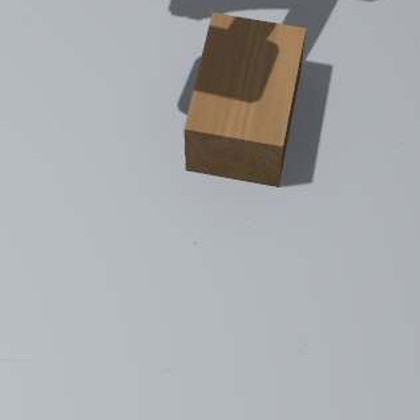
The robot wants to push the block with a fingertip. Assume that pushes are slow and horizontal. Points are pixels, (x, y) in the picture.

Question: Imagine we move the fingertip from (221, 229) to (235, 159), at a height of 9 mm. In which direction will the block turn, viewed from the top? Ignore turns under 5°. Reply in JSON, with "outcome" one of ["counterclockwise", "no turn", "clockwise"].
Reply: {"outcome": "no turn"}
